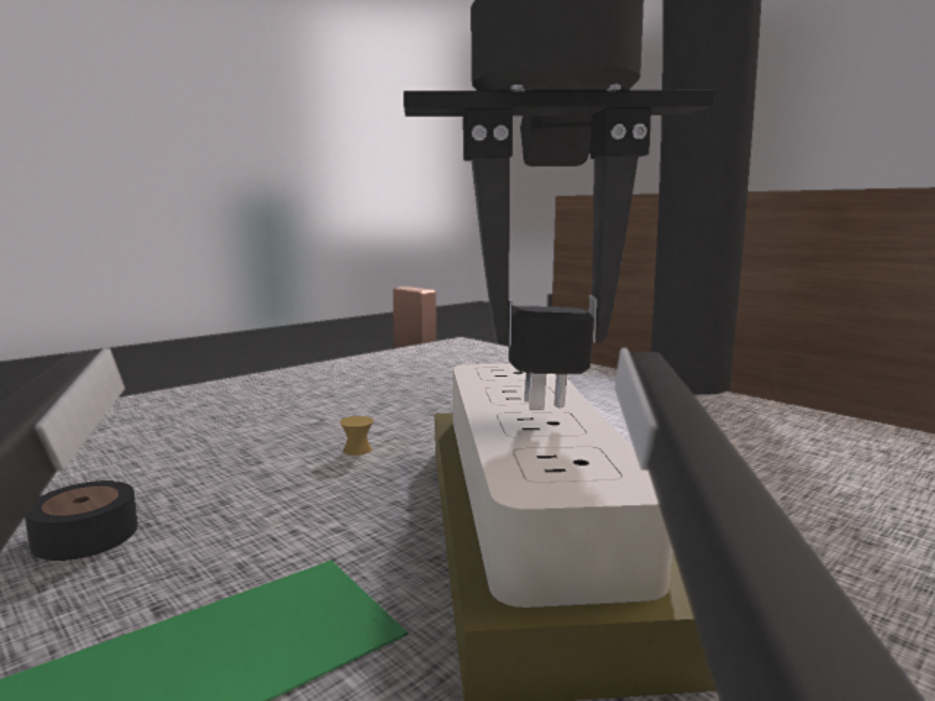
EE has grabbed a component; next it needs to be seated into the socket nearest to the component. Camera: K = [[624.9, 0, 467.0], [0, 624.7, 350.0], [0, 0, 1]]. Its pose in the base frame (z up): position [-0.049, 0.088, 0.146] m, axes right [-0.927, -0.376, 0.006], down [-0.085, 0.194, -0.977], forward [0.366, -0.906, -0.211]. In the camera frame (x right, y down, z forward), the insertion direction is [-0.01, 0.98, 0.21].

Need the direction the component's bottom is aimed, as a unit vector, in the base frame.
[0.02, 0.05, -1.00]
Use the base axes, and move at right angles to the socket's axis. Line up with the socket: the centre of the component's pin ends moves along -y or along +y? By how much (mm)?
1 mm +y
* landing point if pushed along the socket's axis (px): (544, 423)
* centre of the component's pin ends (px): (545, 406)
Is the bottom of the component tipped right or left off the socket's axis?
left
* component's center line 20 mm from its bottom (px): (548, 360)
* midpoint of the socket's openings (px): (539, 423)
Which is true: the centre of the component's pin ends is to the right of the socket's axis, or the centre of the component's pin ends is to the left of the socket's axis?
right
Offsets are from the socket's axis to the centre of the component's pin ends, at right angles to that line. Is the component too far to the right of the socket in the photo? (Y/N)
Y
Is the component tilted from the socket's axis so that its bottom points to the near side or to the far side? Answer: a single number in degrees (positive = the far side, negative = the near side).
-2.4
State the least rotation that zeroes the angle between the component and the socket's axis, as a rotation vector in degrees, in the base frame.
[-3, 1, 0]
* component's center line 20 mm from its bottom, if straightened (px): (547, 360)
